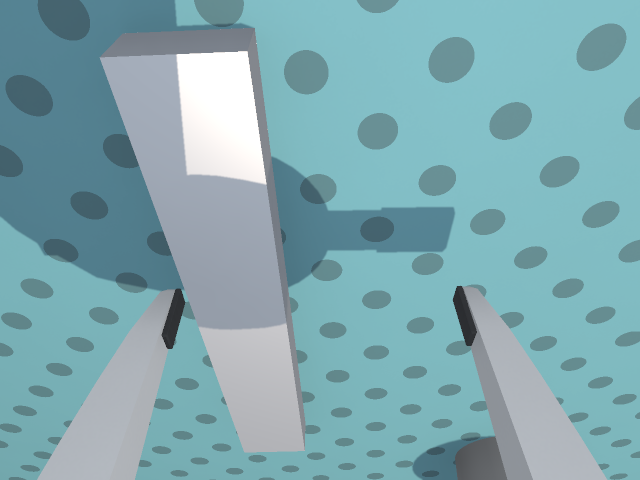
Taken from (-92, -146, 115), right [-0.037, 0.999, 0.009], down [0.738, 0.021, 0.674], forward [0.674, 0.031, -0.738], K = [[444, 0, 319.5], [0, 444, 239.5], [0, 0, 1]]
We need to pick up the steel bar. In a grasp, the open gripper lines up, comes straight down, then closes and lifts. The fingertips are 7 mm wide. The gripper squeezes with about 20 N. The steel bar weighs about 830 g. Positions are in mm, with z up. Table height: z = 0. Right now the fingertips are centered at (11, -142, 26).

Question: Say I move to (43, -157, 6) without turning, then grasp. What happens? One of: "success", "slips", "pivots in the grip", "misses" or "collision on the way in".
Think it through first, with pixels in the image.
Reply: Open fingertips: (171, 307) and (385, 305)
Their height above the table: 6 mm
Way in: clear.
The fingers overlap it by 10 mm from their tips.
Width at the pads: 32 mm
Once gripped, the pads press on it head-on.
Weight: about 830 g
Center of mass: (247, 319), 6 mm horizontally from the middle of where it's gripped
The pads can hold that.
Answer: success
